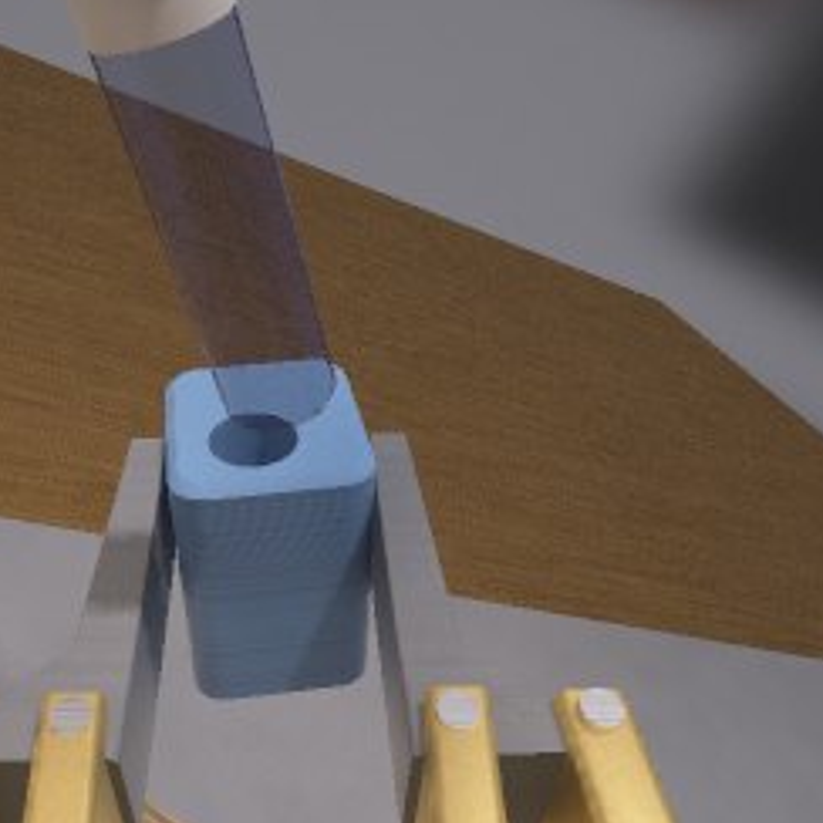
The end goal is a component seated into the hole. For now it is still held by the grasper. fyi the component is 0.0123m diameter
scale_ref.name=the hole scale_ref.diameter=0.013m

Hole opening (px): (253,438)
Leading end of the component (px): (281,397)
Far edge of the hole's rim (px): (252,412)
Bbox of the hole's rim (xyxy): [207, 412, 298, 467]
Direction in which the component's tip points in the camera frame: [0.25, 0.75, 0.61]
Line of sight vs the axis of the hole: 53°
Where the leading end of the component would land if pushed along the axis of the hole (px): (286,546)
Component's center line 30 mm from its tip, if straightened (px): (271,113)
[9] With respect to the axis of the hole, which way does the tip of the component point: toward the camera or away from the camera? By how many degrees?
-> Away, 4°
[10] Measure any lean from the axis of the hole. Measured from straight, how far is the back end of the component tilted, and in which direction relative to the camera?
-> 4°, toward the camera
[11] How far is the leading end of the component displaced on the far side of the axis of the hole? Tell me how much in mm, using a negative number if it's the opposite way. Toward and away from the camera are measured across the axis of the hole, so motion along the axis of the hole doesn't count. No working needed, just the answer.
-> -22
